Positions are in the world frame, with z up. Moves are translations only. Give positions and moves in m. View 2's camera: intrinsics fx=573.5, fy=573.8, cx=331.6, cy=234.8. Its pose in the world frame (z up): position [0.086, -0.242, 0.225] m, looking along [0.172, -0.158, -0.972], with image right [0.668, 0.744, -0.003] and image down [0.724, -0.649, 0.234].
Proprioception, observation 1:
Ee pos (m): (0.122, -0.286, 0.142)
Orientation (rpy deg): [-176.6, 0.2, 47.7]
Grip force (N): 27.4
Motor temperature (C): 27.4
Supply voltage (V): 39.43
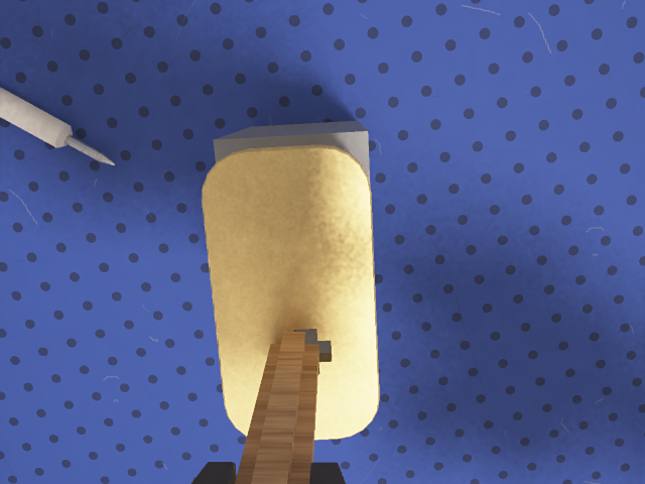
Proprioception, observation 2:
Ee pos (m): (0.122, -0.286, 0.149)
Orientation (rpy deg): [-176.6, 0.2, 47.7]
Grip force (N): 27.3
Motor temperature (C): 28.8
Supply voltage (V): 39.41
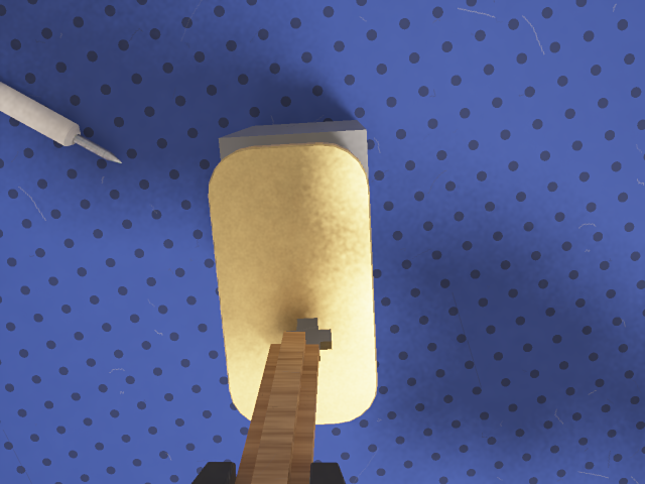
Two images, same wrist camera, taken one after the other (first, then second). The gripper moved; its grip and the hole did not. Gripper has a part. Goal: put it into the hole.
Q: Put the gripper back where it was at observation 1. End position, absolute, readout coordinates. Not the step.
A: (0.122, -0.286, 0.142)

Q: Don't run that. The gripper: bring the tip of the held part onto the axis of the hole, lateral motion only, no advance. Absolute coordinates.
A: (0.124, -0.284, 0.149)

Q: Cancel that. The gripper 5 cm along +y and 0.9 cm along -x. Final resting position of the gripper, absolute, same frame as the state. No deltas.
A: (0.113, -0.236, 0.149)
